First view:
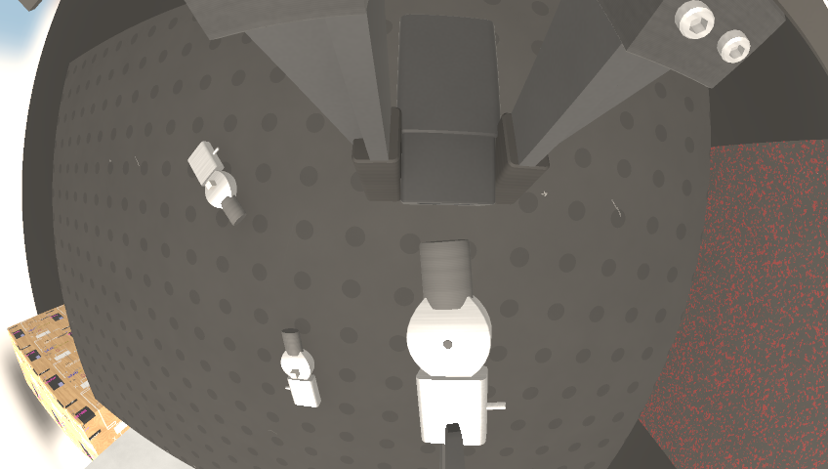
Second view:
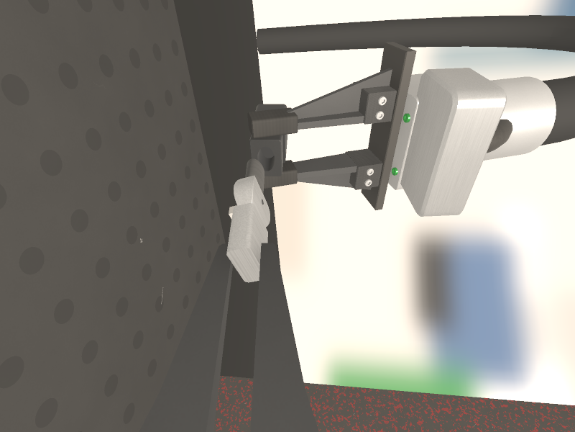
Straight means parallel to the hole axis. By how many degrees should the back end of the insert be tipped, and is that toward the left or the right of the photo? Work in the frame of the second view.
4°, toward the left.
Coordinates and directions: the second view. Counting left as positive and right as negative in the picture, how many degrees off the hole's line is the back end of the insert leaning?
-4°
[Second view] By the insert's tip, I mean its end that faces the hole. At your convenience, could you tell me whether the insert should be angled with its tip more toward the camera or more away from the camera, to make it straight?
Away
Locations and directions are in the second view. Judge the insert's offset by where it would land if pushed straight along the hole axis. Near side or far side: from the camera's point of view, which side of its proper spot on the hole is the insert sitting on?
Far side
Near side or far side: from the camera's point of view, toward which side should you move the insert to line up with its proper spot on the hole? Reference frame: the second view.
Near side
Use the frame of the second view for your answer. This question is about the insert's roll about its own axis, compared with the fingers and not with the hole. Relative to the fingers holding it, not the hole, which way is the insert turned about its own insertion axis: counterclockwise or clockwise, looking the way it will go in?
Counterclockwise
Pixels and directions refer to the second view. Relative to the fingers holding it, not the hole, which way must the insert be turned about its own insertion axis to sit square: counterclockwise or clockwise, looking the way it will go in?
Clockwise
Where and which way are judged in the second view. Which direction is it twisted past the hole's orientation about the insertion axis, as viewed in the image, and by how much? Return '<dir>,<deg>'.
counterclockwise,16
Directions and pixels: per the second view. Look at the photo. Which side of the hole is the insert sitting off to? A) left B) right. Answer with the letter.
A
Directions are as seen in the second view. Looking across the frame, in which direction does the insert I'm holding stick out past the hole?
To the left.
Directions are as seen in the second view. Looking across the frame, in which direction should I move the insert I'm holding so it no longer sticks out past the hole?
To the right.
